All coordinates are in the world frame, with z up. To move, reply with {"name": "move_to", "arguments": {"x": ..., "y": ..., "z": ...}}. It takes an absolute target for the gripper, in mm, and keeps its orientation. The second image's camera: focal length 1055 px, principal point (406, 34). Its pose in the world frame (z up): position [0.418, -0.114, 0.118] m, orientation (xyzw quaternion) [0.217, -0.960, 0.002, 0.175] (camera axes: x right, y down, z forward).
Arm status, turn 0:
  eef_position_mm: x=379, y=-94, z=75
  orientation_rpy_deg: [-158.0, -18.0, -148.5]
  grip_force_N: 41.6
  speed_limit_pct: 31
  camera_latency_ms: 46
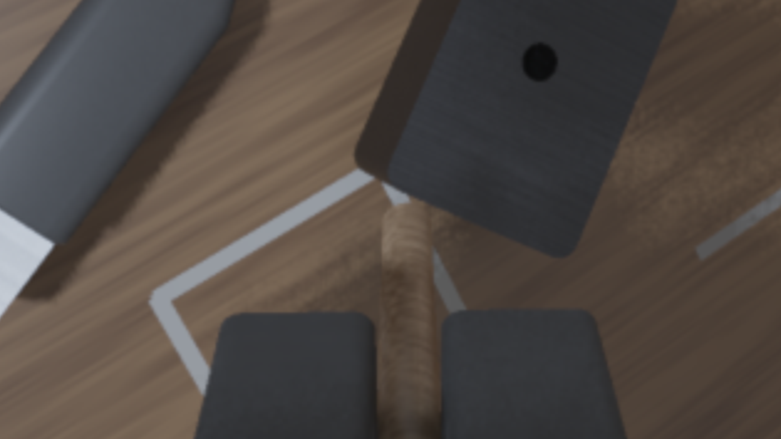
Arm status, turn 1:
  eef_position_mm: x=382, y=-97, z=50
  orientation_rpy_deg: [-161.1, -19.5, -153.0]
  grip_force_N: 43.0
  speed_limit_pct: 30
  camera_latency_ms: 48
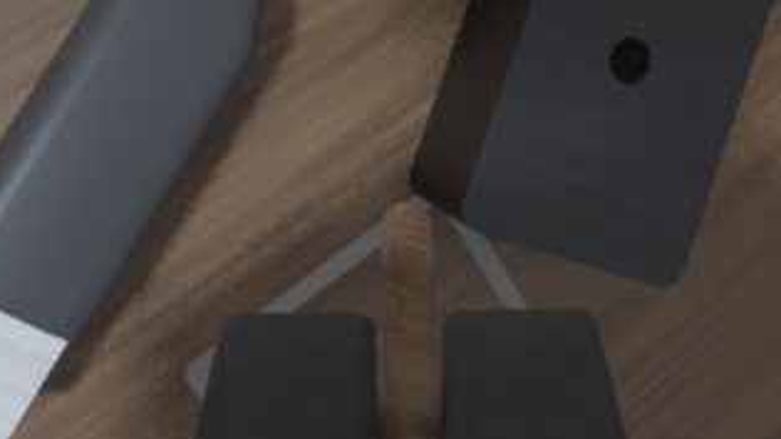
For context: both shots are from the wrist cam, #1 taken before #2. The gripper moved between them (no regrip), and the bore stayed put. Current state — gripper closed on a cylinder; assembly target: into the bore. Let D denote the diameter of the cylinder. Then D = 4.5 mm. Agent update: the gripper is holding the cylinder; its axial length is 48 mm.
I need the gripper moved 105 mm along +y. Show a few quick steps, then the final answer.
Now at x=382, y=-97, z=50
Move by x=0, y=105, z=0
x: 382 + 0 = 382
y: -97 + 105 = 8
z: 50 + 0 = 50
Final answer: {"name": "move_to", "arguments": {"x": 382, "y": 8, "z": 50}}
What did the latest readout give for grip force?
43.0 N
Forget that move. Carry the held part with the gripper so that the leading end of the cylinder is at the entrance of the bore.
{"name": "move_to", "arguments": {"x": 361, "y": -122, "z": 40}}
